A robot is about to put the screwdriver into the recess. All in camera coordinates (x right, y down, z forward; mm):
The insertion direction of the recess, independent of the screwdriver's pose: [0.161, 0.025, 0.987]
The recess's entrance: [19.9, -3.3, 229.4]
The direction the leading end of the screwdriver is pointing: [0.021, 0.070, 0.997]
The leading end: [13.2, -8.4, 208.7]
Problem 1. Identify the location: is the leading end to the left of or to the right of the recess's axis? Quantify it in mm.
left, 3.3 mm
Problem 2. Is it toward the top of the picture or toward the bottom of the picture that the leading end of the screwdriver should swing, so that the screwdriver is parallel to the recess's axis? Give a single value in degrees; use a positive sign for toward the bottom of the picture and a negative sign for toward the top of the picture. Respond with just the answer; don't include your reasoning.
-3
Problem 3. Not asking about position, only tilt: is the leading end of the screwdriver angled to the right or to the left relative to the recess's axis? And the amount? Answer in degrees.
left, 8°
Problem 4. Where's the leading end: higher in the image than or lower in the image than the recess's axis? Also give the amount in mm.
higher, 4.5 mm
